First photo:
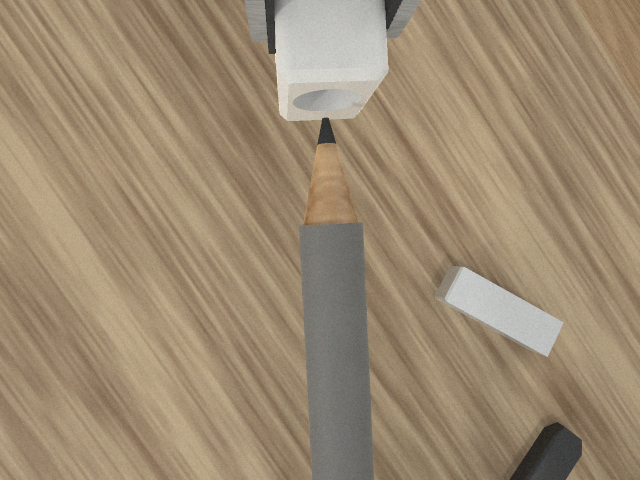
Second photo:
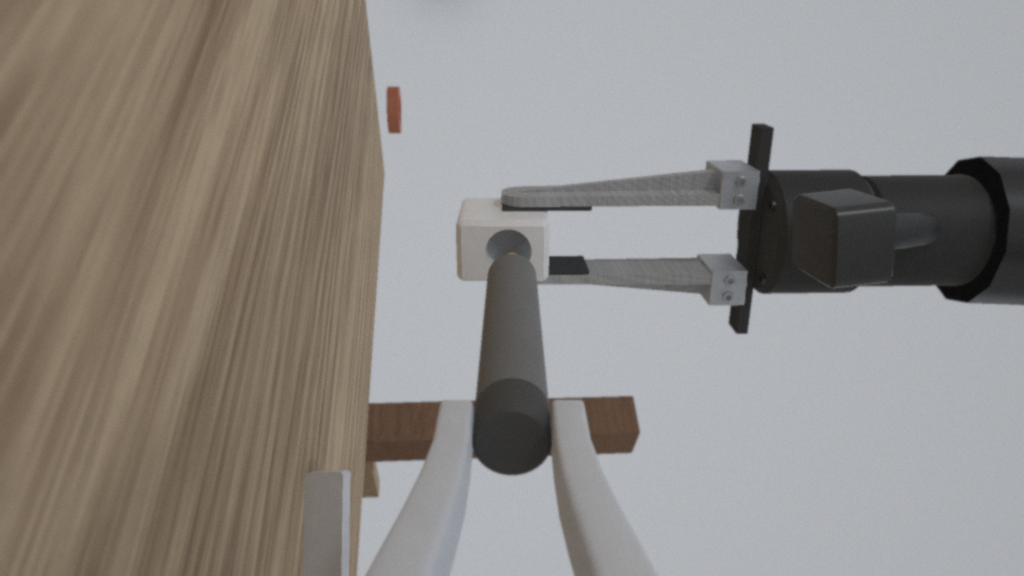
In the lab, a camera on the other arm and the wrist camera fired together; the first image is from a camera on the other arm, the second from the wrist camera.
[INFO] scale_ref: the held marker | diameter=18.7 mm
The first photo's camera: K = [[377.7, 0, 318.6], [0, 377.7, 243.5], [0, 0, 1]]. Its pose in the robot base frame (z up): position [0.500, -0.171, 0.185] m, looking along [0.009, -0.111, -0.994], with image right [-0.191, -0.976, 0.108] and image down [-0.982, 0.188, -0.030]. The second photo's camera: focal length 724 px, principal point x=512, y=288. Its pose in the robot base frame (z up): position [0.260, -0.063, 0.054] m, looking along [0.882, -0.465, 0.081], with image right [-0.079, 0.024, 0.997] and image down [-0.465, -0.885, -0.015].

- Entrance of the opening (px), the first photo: x=326, y=101
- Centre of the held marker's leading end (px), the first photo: x=325, y=118
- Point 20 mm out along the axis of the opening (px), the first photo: x=331, y=170
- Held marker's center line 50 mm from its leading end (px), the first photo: x=333, y=291
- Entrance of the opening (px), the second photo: x=508, y=251
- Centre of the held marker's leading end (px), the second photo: x=512, y=253
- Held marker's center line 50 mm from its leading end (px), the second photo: x=512, y=295
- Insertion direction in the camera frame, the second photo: [0.00, -0.36, 0.93]
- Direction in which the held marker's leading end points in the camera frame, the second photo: [0.00, -0.34, 0.94]
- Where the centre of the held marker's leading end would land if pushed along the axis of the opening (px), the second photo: x=512, y=249
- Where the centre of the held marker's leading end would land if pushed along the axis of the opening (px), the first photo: x=324, y=99

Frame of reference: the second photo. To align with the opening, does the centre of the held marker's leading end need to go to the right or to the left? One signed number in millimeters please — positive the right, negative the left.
-1.5

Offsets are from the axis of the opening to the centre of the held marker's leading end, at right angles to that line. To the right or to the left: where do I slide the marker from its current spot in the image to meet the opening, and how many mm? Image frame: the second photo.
To the left, 1.5 mm

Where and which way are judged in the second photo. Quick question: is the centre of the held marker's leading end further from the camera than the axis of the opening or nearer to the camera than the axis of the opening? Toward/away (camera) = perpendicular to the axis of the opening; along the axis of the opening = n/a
Nearer

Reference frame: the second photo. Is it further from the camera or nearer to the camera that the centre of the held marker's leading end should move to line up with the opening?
Further

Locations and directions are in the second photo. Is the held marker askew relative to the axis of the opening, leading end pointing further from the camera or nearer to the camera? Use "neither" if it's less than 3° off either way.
neither
